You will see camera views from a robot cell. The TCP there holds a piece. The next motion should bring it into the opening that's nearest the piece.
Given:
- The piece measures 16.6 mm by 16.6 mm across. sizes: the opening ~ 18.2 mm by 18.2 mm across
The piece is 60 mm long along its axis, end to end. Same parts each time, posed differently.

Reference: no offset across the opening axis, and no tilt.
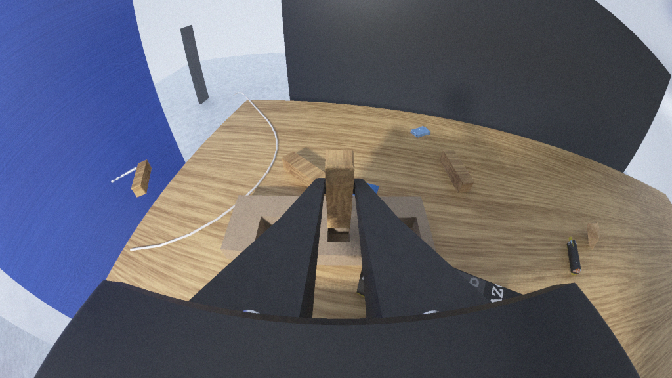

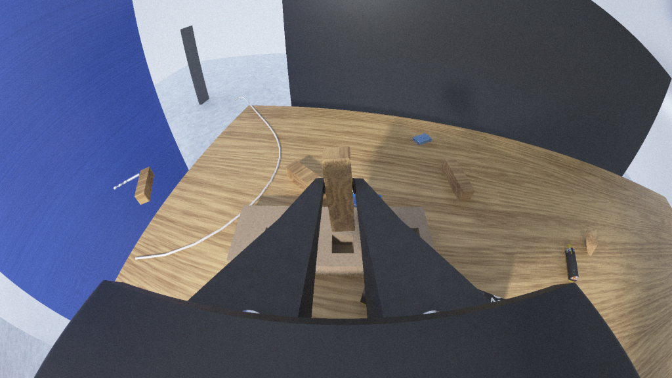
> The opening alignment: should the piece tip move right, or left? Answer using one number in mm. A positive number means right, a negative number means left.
0.0
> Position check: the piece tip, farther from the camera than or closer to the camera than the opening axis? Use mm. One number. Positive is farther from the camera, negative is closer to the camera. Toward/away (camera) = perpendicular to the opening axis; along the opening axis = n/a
-0.3
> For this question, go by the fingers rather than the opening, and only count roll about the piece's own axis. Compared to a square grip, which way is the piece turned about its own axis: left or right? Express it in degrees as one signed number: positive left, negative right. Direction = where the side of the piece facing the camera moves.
0
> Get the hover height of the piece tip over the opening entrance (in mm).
28.4 mm

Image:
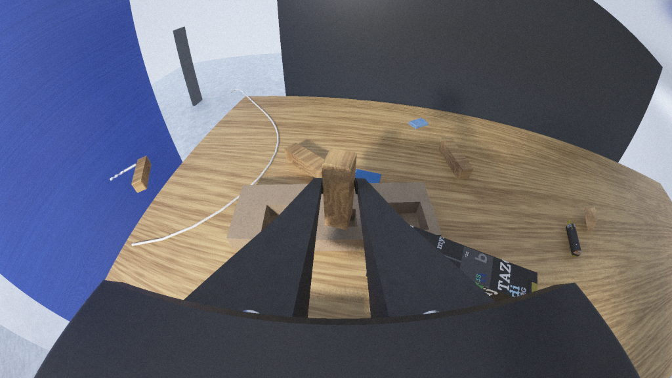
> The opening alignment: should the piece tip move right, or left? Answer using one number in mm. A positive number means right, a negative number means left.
5.1
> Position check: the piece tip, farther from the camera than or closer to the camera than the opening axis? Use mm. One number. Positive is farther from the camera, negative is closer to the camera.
-10.8
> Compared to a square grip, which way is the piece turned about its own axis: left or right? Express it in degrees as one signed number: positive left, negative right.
16
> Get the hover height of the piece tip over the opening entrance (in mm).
11.2 mm

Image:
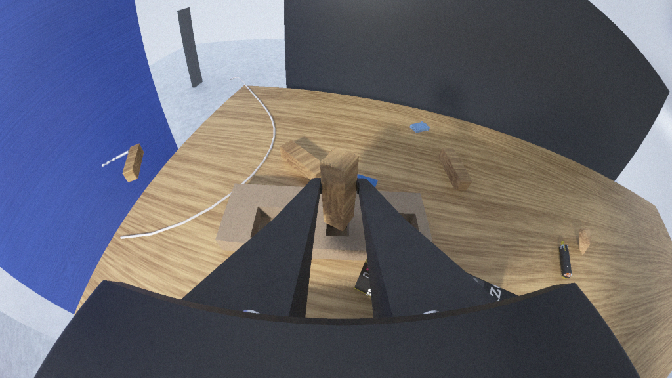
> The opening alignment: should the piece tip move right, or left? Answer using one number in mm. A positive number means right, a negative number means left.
-0.2
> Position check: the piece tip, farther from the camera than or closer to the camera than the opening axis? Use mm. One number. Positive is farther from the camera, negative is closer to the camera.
-1.7
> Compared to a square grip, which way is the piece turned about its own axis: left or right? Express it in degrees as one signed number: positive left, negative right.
31
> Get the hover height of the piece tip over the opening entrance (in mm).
11.7 mm

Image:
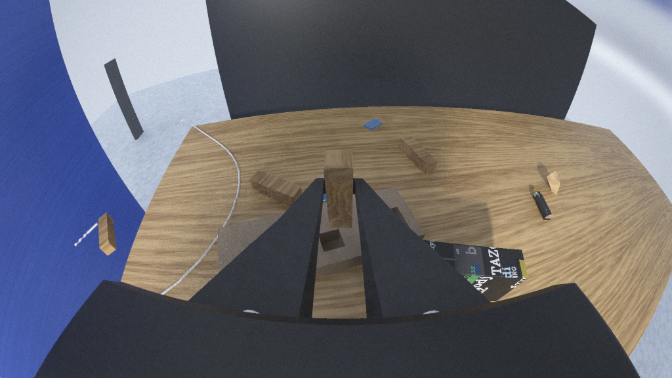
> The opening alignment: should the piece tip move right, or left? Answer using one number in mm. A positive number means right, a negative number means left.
-7.6
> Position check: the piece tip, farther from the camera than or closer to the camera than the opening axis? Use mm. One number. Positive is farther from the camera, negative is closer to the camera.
3.3
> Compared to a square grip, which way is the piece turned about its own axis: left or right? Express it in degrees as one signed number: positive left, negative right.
0
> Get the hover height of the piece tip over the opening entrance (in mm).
23.4 mm

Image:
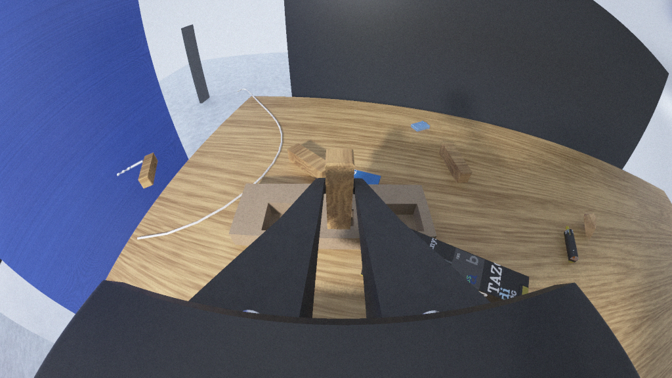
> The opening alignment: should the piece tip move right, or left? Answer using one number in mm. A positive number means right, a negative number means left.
3.5
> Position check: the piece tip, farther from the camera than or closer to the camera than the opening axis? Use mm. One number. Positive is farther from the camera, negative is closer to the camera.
-16.9
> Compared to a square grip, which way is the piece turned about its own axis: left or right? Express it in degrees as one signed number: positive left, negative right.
0
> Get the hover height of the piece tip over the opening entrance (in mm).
16.9 mm

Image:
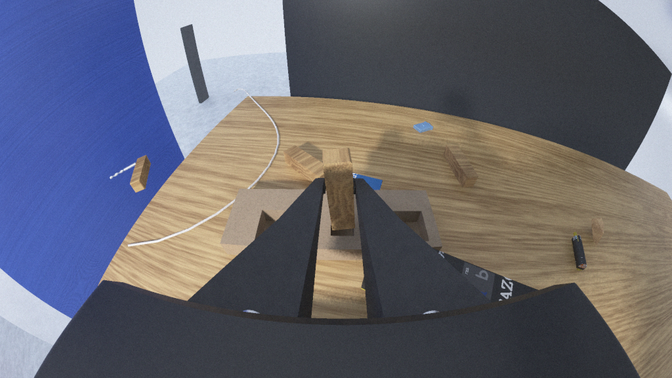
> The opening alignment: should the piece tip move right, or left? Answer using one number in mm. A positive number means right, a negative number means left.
-0.3
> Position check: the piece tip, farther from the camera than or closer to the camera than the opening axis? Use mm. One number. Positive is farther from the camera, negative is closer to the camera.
-2.9
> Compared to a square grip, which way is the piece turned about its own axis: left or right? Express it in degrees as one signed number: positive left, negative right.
-4
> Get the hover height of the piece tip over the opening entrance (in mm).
10.0 mm
